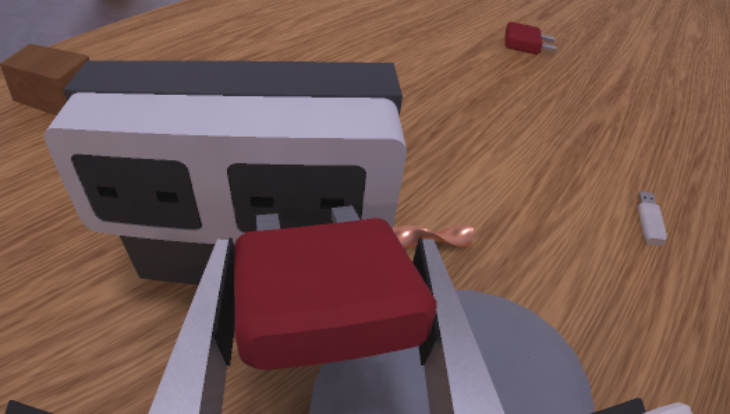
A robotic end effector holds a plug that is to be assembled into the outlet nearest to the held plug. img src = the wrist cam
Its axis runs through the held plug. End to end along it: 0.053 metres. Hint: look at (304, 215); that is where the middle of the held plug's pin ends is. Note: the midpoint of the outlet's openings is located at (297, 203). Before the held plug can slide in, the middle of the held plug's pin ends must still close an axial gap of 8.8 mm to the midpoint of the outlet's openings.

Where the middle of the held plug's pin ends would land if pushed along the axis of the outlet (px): (305, 194)
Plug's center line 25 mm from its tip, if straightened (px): (302, 288)
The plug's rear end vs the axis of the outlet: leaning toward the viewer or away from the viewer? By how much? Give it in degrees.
Toward, 20°
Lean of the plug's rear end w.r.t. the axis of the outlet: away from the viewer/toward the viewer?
Toward
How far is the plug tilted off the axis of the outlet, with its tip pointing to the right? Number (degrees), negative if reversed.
-9
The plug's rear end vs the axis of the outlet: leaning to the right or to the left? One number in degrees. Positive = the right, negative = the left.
9
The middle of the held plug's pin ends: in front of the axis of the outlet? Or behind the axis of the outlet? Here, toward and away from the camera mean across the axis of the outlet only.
In front
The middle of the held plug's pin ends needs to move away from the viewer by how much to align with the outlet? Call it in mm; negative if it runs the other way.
4.3
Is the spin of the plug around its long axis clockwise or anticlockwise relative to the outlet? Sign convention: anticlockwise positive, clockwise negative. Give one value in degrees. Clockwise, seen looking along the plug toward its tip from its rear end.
1
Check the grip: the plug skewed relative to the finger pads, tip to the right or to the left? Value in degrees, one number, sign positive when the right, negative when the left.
-10
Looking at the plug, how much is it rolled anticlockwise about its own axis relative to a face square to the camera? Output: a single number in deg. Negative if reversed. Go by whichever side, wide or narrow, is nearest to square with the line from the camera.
-11
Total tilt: 22°
